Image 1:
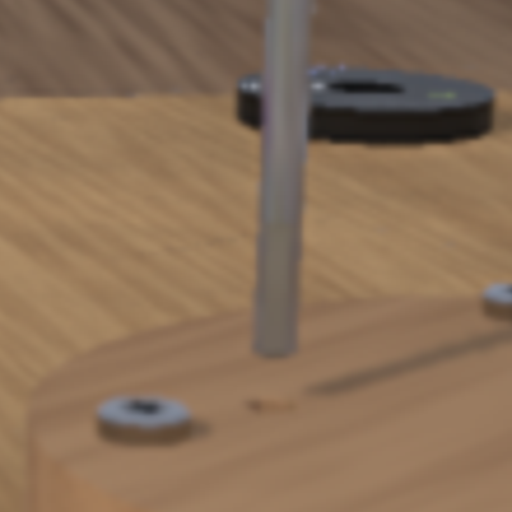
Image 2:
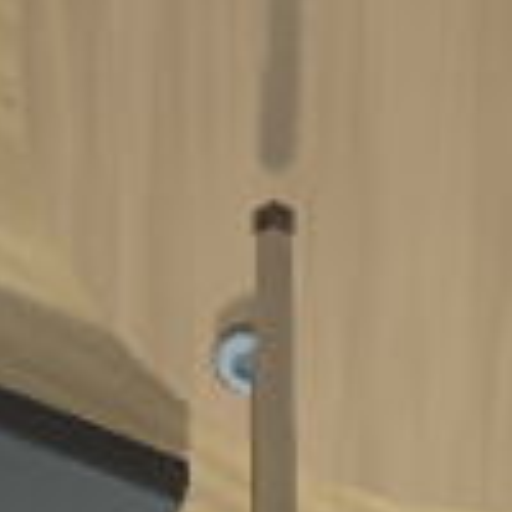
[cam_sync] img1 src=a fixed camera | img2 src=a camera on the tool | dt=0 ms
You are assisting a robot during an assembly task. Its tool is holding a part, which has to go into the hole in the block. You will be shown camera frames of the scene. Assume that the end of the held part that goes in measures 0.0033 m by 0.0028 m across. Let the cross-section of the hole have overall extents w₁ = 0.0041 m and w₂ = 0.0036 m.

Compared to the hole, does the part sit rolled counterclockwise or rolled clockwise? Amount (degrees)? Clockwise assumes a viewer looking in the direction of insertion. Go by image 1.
Hard to tell from this view: somewhere between 27 degrees clockwise and 8 degrees counterclockwise. I'd look again from closer, or from another side.
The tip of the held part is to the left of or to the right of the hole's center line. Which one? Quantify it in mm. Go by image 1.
0.0 mm
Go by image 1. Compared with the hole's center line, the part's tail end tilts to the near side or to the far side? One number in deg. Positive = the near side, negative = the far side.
0
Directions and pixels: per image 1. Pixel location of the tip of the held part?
(274, 354)
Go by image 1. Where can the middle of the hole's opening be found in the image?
(272, 405)
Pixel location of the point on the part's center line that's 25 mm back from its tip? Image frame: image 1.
(290, 9)
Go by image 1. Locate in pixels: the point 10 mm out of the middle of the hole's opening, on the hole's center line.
(278, 270)
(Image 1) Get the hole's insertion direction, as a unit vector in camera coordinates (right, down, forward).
[-0.03, 0.95, 0.30]
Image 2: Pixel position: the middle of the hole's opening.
(273, 221)
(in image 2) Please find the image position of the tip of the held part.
(273, 243)
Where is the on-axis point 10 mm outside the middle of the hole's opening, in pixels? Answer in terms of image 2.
(273, 277)
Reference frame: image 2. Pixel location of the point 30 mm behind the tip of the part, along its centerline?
(273, 434)
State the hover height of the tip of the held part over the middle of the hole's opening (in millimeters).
3.8 mm
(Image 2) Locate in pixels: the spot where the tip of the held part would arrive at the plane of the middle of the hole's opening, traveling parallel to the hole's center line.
(273, 222)
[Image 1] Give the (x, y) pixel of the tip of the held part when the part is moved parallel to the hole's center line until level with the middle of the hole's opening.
(272, 405)
